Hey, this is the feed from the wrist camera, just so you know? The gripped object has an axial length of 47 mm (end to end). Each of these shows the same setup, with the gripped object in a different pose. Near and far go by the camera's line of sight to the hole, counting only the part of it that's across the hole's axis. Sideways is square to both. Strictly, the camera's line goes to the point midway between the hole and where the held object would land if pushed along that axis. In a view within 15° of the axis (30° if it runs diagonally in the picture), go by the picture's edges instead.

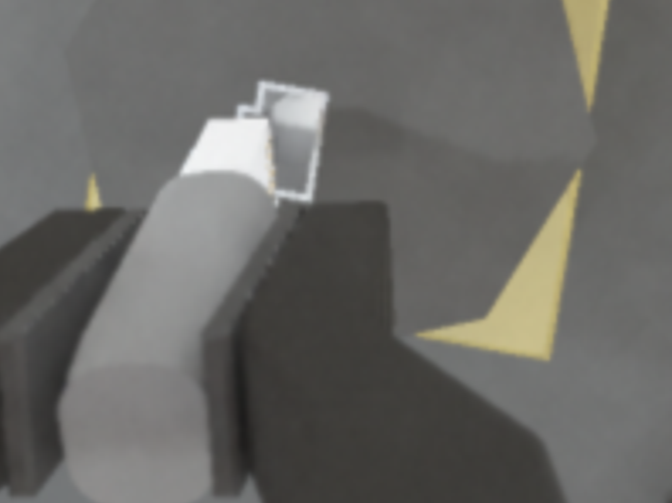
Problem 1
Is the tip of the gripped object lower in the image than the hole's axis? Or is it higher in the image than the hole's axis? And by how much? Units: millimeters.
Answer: 1 mm lower

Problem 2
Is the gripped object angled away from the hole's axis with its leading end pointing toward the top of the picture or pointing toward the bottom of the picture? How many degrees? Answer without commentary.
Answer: 14° up

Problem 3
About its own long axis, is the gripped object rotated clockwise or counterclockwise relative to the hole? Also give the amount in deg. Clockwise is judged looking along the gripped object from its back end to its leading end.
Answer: 12° counterclockwise

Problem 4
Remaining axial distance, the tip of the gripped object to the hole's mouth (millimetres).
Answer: Hard to tell when looking along the axis: about 7 to 22 mm. A look from the side would settle it.

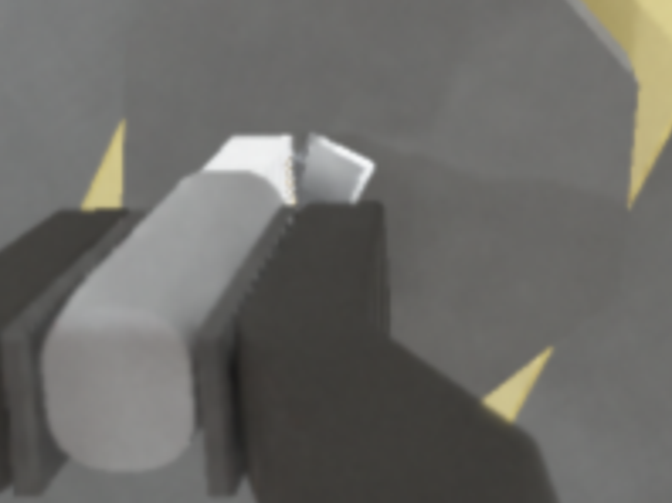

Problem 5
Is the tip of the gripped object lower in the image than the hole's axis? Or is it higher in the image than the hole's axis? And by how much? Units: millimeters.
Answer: 4 mm higher

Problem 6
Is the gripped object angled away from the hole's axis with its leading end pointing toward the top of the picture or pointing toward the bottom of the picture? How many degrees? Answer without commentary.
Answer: 0°

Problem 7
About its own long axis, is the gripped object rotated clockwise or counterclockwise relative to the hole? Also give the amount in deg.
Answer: 29° counterclockwise
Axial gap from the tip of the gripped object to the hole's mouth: 10 mm

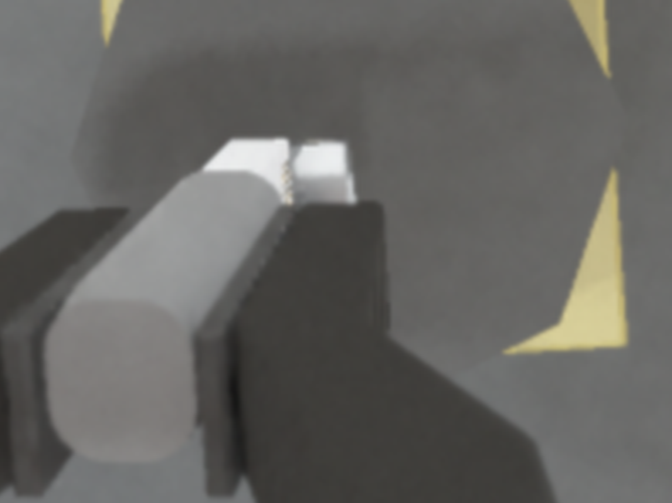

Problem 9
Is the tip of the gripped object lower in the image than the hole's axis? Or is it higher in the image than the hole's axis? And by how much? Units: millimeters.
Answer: 2 mm higher

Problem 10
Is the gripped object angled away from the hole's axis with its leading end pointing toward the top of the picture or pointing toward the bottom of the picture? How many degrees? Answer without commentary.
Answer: 4° up

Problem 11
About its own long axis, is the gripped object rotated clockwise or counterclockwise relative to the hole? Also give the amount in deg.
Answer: 1° clockwise

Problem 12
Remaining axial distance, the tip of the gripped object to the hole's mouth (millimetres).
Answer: Hard to tell when looking along the axis: about 1 to 16 mm. A look from the side would settle it.

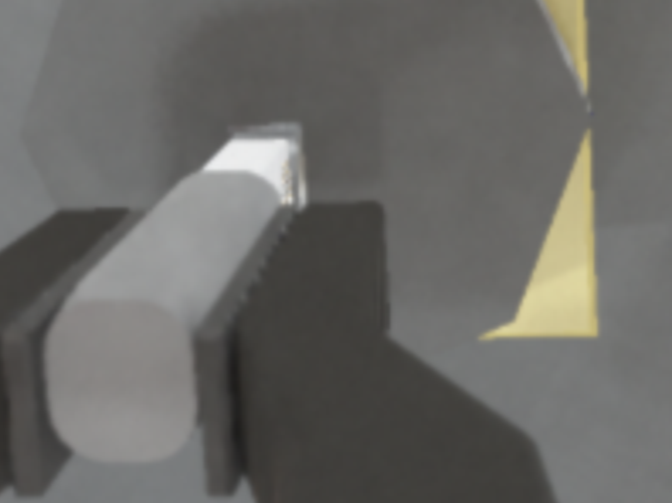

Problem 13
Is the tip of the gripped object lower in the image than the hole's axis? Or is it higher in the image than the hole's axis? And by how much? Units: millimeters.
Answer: 0 mm

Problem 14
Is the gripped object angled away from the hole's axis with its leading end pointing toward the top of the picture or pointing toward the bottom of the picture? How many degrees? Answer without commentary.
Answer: 0°

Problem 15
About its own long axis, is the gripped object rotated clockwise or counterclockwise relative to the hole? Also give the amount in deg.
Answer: 0°
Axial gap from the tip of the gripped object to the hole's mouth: 3 mm

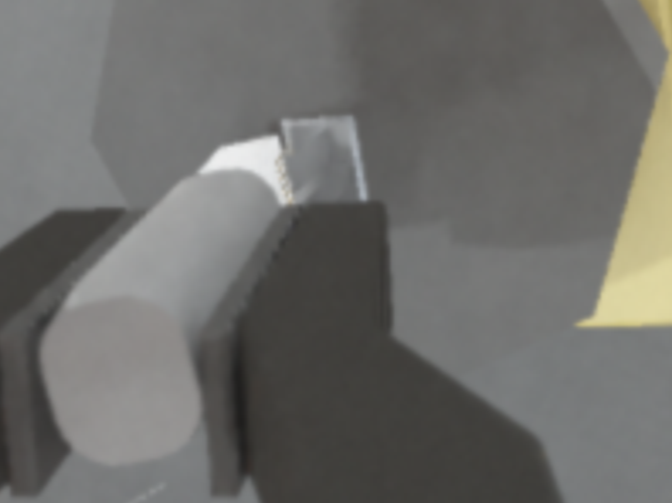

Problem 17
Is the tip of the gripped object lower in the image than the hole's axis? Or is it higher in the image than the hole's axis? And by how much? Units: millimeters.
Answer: 2 mm lower

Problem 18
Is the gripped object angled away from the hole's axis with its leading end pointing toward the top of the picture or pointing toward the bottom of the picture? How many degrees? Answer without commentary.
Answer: 3° down

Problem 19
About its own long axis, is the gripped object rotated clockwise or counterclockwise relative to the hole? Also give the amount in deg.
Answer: 6° counterclockwise
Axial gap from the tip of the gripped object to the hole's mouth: 1 mm

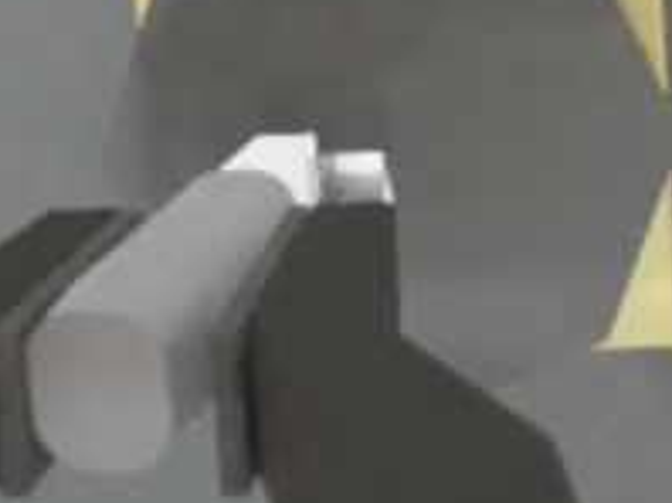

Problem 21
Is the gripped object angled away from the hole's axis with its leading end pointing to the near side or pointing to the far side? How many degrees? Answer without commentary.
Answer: 4° to the near side

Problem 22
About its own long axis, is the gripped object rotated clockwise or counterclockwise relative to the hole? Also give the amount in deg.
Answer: 0°
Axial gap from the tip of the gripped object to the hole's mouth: 2 mm

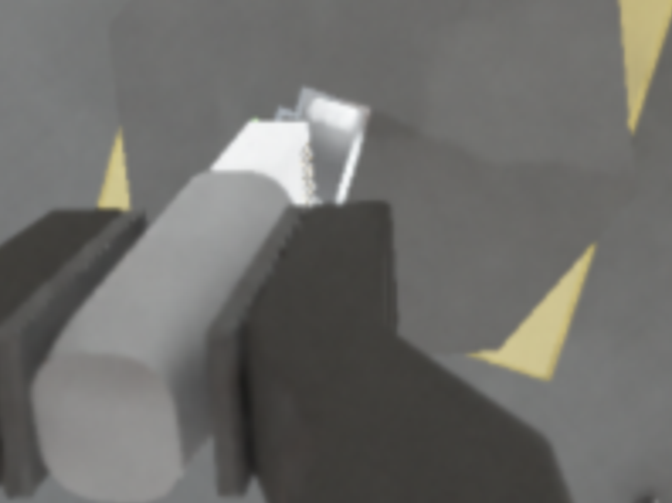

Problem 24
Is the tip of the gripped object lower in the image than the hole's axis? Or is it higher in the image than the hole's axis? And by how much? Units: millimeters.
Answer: 0 mm

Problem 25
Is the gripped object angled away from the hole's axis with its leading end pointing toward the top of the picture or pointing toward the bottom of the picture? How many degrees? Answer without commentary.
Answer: 8° up

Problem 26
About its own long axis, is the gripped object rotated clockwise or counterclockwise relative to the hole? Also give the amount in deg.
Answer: 20° counterclockwise
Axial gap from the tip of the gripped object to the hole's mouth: 10 mm

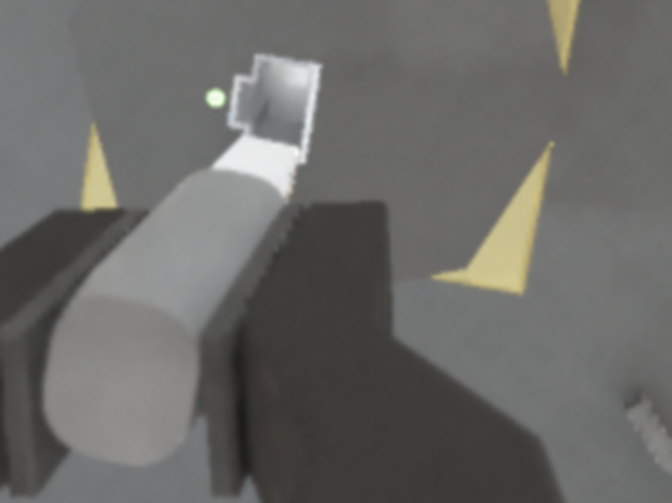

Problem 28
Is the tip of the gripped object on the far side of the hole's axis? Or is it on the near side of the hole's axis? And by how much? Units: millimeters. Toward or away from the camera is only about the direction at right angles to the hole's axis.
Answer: 2 mm to the far side

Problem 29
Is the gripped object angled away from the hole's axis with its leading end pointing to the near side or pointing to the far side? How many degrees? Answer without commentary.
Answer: 1° to the far side

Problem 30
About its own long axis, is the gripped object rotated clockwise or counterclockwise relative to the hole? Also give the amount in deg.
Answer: 1° clockwise
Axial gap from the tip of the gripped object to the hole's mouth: 21 mm
